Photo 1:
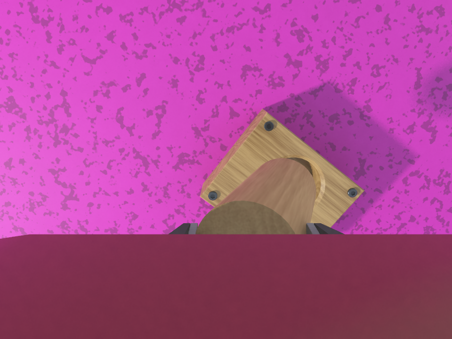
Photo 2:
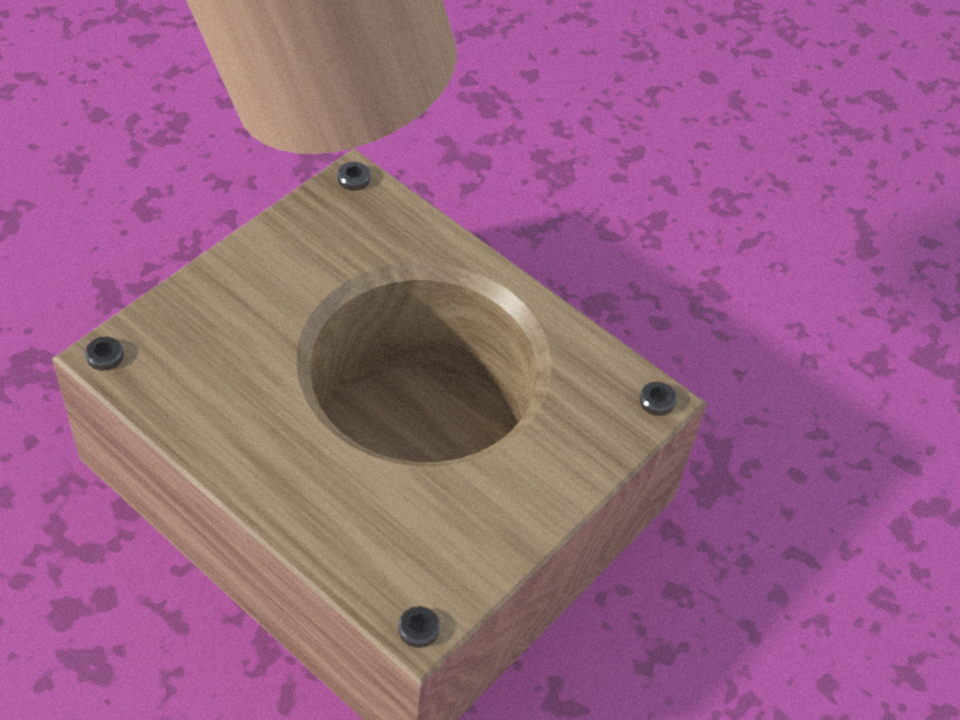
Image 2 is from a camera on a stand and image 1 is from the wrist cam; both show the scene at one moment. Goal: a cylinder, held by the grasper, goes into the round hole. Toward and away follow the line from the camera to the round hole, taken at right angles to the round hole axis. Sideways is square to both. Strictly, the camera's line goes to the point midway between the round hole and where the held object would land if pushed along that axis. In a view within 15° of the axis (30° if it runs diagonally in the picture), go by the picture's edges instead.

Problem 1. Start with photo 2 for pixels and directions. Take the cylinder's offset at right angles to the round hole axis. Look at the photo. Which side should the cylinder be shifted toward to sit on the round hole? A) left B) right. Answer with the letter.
B

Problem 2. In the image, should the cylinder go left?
No

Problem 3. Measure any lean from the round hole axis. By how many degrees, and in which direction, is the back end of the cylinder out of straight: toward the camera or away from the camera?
4°, away from the camera

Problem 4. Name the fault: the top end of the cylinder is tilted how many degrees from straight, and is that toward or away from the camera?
4 degrees away from the camera

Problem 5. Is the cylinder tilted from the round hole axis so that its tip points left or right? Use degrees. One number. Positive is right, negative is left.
17

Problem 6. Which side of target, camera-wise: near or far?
Far.

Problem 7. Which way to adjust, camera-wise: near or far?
Near.
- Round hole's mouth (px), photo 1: (292, 186)
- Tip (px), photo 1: (282, 190)
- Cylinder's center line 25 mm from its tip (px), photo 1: (273, 206)
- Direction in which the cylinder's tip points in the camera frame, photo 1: [0.30, -0.20, 0.93]
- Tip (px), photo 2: (346, 75)
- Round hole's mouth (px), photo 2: (424, 358)
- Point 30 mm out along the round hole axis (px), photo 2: (434, 224)
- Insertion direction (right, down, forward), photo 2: [-0.07, 0.60, 0.80]
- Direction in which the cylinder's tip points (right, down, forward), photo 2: [0.22, 0.64, 0.74]
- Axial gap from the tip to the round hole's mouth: 44 mm
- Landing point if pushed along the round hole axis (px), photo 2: (346, 290)
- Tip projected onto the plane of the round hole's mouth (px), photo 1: (270, 167)

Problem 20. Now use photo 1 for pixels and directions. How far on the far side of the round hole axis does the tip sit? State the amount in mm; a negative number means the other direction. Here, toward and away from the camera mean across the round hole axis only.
-17
